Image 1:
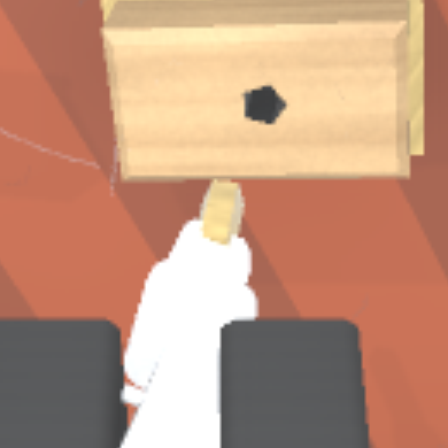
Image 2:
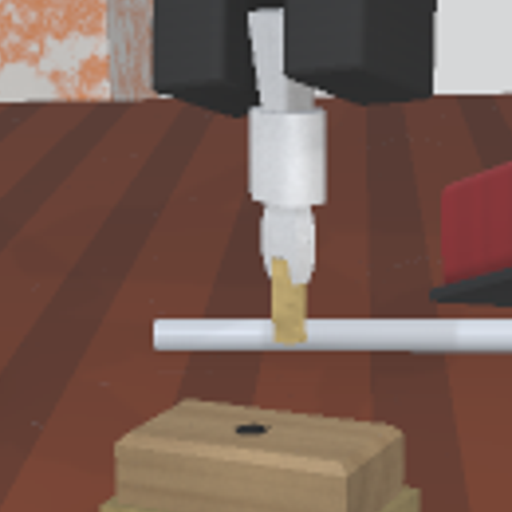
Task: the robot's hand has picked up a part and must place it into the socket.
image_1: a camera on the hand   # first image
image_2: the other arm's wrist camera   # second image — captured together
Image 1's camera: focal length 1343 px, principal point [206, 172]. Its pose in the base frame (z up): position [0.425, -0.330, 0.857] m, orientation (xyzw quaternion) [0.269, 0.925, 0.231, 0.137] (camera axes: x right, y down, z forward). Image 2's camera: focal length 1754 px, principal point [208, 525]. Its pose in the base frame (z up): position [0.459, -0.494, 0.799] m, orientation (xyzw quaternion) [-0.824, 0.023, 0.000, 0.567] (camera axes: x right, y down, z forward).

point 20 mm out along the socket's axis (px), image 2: [248, 274]
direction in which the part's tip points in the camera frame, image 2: [0.03, 0.93, 0.36]
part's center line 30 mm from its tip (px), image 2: [286, 97]
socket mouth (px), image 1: [263, 105]
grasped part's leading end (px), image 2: [289, 340]
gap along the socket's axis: 1.08 cm
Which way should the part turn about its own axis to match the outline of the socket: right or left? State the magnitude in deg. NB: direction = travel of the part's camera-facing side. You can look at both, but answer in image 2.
right, 27.0°
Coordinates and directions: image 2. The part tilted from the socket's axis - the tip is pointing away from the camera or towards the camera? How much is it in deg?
0.0°
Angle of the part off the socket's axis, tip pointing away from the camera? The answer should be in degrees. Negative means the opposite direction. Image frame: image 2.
0.0
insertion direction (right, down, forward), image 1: [0.13, -0.50, 0.86]
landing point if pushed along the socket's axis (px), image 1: [236, 143]
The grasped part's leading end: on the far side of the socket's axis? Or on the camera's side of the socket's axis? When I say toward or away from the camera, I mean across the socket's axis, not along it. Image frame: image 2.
far side
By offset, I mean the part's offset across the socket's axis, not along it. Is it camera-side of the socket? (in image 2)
No.
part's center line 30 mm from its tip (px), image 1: [181, 384]
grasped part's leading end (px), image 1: [224, 195]
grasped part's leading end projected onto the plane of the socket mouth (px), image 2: [290, 422]
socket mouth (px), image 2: [251, 429]
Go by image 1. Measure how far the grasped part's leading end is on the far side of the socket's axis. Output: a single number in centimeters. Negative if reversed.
0.53
